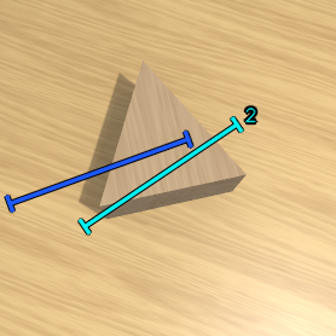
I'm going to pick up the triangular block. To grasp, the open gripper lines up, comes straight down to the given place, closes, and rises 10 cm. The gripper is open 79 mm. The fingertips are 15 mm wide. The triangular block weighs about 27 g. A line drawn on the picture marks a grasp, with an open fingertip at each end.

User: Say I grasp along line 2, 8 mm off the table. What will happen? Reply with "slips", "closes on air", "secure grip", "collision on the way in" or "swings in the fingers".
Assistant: secure grip
